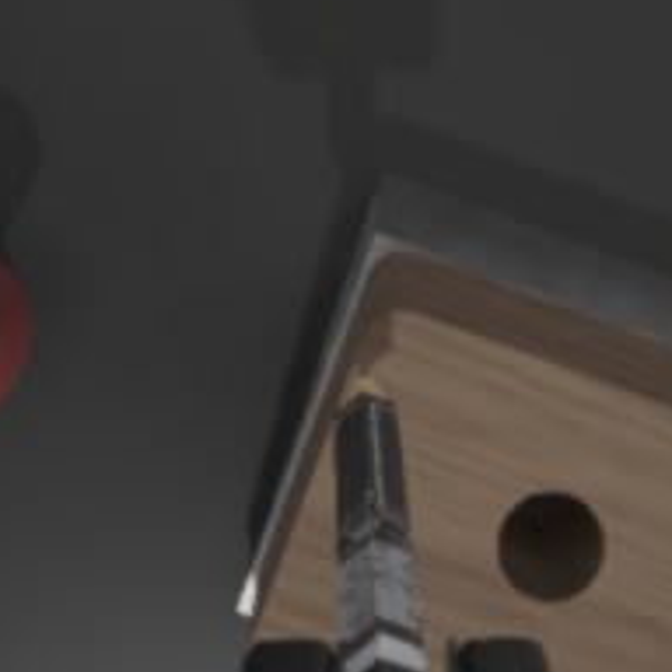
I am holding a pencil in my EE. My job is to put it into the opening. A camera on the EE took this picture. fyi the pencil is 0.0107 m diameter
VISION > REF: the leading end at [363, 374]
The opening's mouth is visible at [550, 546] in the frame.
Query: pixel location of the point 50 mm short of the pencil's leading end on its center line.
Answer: [376, 560]

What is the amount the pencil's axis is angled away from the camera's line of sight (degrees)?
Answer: 25 degrees

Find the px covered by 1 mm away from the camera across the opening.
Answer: 6.3

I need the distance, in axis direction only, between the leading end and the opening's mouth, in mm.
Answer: 1.4 mm

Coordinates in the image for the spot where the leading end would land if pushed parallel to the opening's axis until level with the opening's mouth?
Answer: [363, 370]

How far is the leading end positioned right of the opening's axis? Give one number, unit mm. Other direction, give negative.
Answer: -28.4

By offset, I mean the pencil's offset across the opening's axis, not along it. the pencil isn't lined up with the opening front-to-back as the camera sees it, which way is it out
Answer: forward, toward the camera

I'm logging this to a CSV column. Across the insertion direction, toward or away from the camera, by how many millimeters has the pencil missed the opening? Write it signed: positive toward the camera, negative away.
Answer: 30.7

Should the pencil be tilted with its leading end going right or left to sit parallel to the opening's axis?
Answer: Right

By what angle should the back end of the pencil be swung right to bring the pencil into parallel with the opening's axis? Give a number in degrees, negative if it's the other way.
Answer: -4

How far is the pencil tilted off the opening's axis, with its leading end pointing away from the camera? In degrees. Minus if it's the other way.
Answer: 1

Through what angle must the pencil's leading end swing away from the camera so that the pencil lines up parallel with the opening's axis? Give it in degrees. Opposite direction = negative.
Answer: -1
